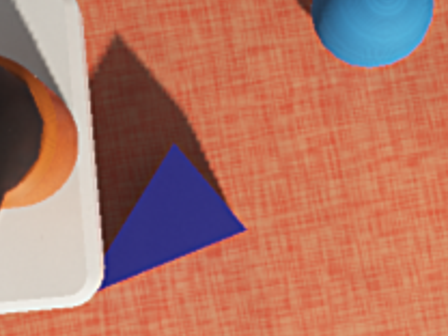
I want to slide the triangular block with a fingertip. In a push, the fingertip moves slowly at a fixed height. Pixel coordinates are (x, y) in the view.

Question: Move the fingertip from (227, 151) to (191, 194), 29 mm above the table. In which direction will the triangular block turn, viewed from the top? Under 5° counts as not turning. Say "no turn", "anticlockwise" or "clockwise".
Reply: no turn
